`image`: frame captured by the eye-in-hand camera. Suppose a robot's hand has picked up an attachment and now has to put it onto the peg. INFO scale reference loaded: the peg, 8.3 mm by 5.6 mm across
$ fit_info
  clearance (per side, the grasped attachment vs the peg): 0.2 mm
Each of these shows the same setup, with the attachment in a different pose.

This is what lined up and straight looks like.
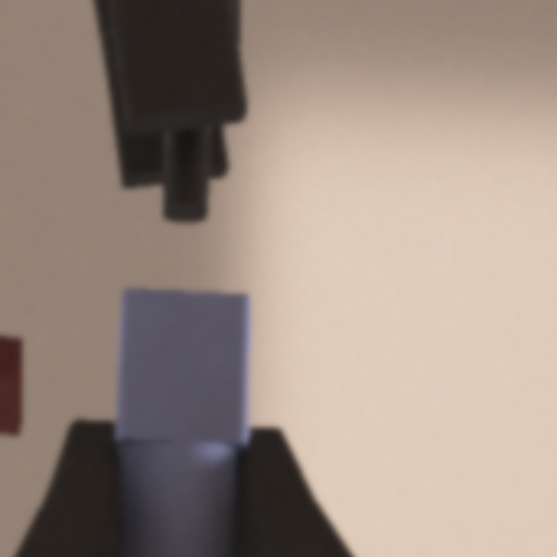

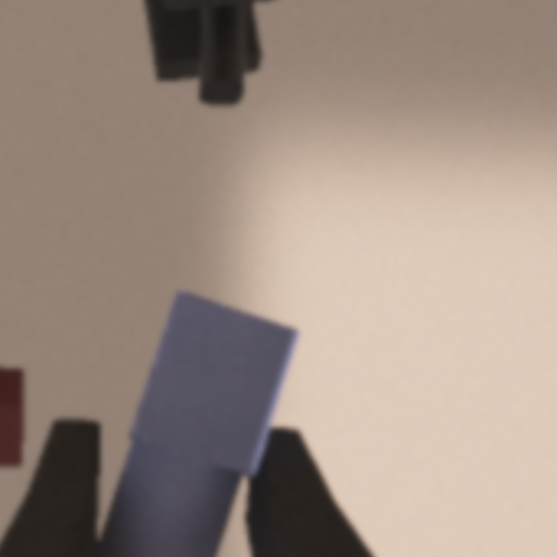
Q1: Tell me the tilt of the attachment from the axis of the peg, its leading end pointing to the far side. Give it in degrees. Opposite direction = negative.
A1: -7

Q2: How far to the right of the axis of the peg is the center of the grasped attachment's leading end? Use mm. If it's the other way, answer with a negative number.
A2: 2.1

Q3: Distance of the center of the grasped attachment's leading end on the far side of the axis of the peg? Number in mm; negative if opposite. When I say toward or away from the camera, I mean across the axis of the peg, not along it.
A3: -0.5

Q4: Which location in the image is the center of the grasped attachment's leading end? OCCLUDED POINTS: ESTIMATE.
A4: (233, 318)

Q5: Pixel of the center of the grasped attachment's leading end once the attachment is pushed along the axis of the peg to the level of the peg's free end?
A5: (237, 92)

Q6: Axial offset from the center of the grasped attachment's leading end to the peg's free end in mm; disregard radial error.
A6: 29.8 mm

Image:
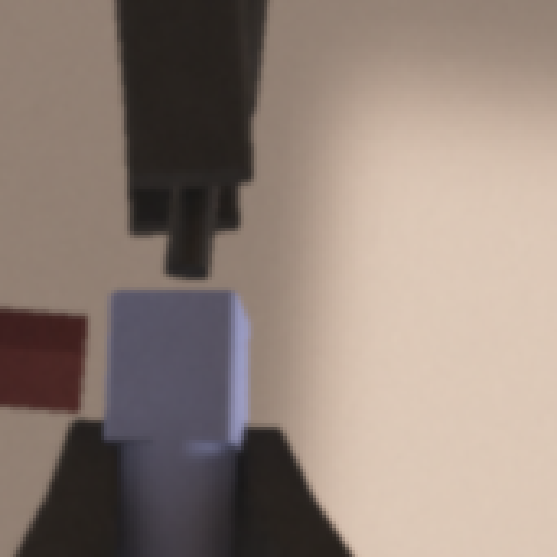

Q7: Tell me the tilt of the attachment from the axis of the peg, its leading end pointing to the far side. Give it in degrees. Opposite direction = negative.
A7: 1

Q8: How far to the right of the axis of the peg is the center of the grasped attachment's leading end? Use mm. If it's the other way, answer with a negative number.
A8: -0.1

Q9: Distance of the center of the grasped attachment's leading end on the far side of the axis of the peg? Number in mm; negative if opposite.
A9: 3.8

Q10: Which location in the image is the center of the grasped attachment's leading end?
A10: (182, 306)

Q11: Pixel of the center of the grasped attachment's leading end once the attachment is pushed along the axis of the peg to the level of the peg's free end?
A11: (185, 278)

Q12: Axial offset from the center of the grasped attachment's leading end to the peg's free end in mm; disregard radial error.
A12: 3.6 mm

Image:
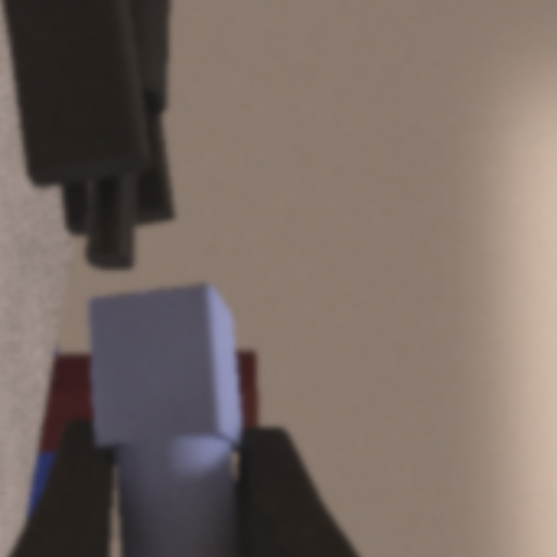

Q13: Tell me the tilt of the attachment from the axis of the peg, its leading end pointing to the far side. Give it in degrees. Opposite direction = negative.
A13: 1

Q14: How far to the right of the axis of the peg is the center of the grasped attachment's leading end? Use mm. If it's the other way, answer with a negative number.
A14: 6.7

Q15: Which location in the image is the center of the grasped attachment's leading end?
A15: (162, 306)

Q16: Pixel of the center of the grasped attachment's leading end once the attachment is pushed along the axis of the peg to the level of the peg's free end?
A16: (163, 264)

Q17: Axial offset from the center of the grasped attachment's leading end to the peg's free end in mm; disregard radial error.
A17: 5.5 mm
